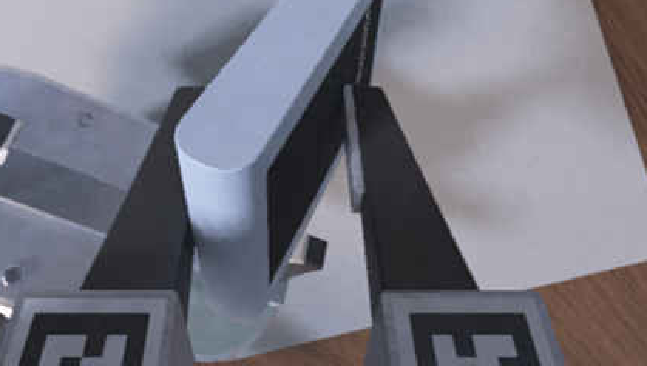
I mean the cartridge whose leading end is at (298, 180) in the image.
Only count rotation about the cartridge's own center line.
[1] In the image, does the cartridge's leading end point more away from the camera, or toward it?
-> Away
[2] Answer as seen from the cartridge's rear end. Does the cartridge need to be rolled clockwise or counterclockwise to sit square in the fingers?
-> Counterclockwise
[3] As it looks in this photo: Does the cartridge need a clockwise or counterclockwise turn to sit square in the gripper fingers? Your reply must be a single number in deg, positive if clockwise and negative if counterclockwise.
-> -28
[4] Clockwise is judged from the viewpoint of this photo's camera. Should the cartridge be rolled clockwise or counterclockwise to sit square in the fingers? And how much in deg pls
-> 28° counterclockwise
